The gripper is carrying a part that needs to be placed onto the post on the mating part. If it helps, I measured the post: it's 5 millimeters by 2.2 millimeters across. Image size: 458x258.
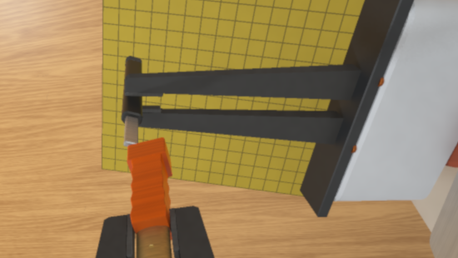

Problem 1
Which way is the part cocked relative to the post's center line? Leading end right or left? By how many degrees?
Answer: 0 degrees

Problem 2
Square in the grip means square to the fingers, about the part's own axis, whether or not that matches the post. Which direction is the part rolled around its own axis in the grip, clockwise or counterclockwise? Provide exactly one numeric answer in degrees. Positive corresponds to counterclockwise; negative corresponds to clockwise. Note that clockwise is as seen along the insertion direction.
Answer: 7
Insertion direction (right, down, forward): [-0.04, -0.50, 0.87]
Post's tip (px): (130, 145)
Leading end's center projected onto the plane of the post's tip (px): (149, 151)

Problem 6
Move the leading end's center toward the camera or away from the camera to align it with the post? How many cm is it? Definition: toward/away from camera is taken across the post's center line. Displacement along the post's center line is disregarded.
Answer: 0.24 cm toward

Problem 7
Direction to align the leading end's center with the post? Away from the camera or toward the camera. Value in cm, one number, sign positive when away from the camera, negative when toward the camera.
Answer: -0.24

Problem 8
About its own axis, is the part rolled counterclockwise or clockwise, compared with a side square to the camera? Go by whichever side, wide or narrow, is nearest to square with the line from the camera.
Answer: Counterclockwise
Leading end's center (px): (149, 152)

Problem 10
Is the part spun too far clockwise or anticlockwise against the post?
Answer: anticlockwise

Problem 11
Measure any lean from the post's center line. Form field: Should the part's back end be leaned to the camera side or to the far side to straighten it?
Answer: The back end should be leaned 2° to the camera side.

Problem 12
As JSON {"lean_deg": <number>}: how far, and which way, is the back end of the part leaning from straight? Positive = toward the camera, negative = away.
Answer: {"lean_deg": -2}
